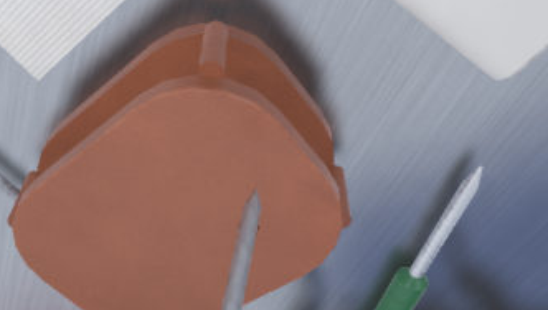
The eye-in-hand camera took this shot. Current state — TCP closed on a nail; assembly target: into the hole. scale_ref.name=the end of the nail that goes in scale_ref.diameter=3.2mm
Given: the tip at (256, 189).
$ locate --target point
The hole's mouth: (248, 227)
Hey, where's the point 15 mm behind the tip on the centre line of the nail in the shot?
(244, 248)
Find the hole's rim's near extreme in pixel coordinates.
(248, 219)
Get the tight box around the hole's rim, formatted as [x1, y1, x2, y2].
[238, 219, 258, 235]
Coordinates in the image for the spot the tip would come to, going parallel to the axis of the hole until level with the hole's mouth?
(256, 161)
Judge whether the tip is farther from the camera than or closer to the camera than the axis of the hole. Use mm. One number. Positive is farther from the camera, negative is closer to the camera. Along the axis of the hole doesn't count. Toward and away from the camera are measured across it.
-17
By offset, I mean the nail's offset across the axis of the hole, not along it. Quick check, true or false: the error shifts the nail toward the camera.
True
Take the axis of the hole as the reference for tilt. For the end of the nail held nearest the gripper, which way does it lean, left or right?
left
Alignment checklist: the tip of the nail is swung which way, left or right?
right
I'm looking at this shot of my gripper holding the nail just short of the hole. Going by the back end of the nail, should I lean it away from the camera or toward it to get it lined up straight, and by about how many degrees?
Toward the camera, 6.1°
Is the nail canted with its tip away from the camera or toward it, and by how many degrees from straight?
Tip toward the camera, 6.1°
